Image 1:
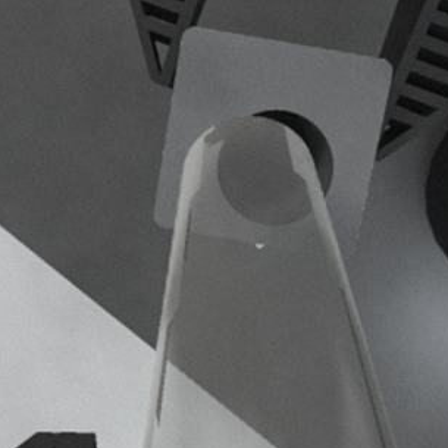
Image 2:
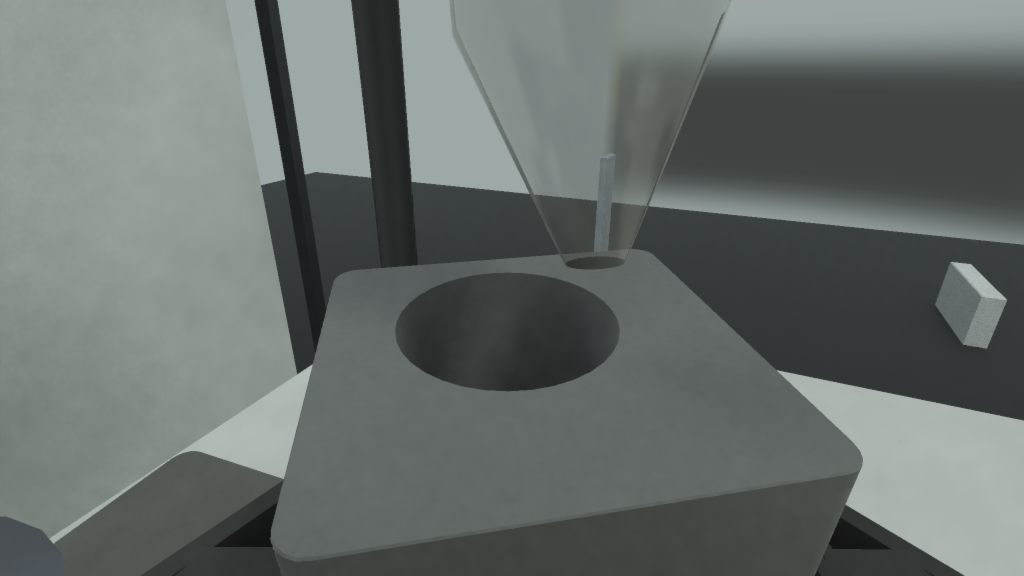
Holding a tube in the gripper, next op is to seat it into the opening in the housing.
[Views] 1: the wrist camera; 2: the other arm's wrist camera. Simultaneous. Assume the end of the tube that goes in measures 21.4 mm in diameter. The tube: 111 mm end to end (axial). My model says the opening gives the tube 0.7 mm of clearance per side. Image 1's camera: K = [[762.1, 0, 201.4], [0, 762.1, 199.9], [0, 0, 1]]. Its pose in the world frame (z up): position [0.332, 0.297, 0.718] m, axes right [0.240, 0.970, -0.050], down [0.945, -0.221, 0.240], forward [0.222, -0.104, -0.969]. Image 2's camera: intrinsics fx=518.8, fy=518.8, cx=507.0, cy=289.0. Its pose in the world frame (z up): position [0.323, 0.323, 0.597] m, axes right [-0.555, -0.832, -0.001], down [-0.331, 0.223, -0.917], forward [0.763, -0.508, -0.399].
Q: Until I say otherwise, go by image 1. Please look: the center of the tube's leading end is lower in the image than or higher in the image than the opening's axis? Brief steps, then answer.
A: Tip at (245, 140), opening at (275, 168)
Gap along the axis ≈ 8.3 mm
Pushed straight in, it lands at (244, 136)
Its miss has a component of 32.0 px up in the image
Scale that way ≈ 5.14 px/mm
Offset = 32.0 / 5.14 = 6.2 mm
=> higher

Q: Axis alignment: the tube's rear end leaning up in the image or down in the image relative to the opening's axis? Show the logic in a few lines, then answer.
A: Tip at (245, 140)
50 mm back along its center line: (255, 275)
If it were straight, that would be at (259, 180)
The difference has a component of 97.3 px down in the image
At about 8.15 px/mm, that's 97.3 / 8.15 = 11.9 mm
Its rear end leans asin(11.9 / 50) = 14° that way, so its tip points up in the image
=> down

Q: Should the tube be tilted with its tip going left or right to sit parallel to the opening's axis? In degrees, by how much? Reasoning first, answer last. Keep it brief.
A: Tip at (245, 140)
50 mm back along its center line: (255, 275)
If it were straight, that would be at (259, 180)
The difference has a component of 2.3 px left
At about 8.34 px/mm, that's 2.3 / 8.34 = 0.3 mm
Its rear end leans asin(0.3 / 50) = 0° that way
=> 0°
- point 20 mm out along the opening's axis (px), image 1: (283, 183)
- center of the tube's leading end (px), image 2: (594, 262)
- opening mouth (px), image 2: (507, 320)
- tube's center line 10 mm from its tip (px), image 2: (590, 146)
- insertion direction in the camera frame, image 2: [0.00, 0.89, 0.46]
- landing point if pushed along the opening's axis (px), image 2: (588, 341)

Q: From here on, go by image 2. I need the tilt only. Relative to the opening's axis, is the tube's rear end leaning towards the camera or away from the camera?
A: away

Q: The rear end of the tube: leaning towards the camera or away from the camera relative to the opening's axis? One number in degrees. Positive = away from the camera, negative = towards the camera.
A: 13
